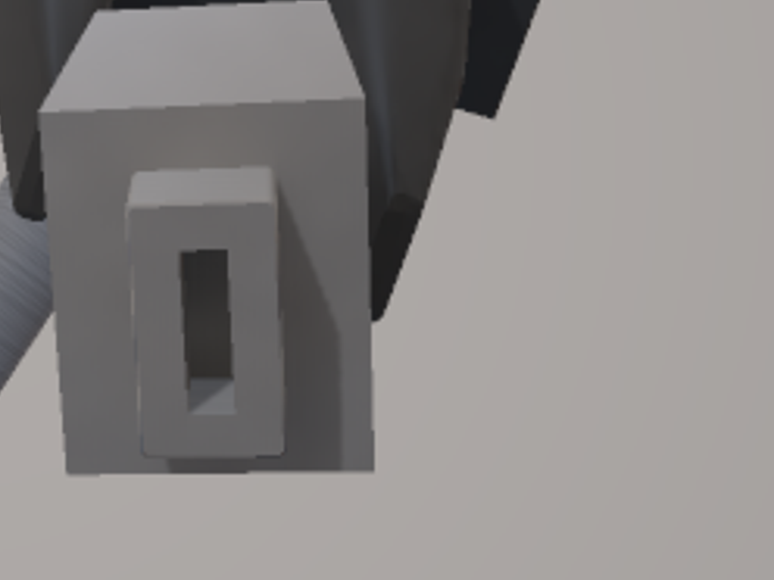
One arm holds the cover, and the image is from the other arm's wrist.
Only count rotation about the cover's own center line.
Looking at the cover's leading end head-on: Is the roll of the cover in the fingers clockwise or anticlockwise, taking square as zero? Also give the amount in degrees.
anticlockwise, 20°

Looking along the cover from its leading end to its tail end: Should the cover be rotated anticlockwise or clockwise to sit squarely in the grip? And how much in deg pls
clockwise, 20°

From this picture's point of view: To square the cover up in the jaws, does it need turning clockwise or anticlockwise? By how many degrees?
clockwise, 20°
